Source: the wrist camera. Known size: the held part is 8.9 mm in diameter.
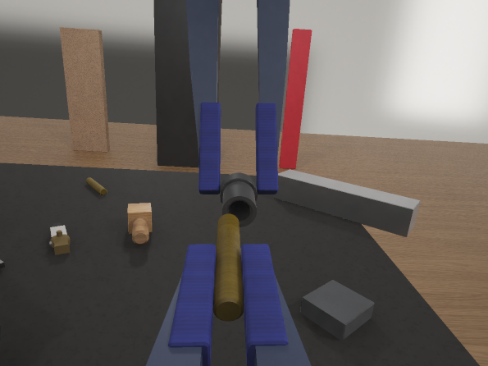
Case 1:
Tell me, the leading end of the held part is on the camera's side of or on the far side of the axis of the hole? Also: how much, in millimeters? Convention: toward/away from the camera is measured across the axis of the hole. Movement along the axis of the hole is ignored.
far side, 5 mm

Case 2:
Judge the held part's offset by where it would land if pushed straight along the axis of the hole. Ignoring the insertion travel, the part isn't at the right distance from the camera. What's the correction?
Bring it closer to the camera.

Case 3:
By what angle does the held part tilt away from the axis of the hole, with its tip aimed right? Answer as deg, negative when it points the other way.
0

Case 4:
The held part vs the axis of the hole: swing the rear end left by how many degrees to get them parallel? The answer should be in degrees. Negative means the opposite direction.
0

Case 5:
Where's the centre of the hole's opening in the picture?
[239, 212]

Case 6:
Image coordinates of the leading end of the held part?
[228, 222]

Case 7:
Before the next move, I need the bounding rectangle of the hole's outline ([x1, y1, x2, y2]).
[228, 201, 250, 221]

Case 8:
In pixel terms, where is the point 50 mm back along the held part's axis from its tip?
[228, 303]

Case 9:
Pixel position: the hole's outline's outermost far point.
[239, 222]

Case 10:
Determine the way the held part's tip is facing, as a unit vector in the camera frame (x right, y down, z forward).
[-0.04, -0.40, 0.92]

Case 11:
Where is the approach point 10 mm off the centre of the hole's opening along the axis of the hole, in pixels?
[239, 223]

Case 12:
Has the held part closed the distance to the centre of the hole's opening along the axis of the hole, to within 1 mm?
yes

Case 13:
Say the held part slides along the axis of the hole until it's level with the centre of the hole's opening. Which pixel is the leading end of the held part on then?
[228, 222]

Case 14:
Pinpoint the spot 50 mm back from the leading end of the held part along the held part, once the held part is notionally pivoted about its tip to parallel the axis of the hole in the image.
[227, 303]

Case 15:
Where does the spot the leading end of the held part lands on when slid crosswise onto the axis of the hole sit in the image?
[239, 212]

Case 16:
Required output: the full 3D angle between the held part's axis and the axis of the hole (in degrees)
0°
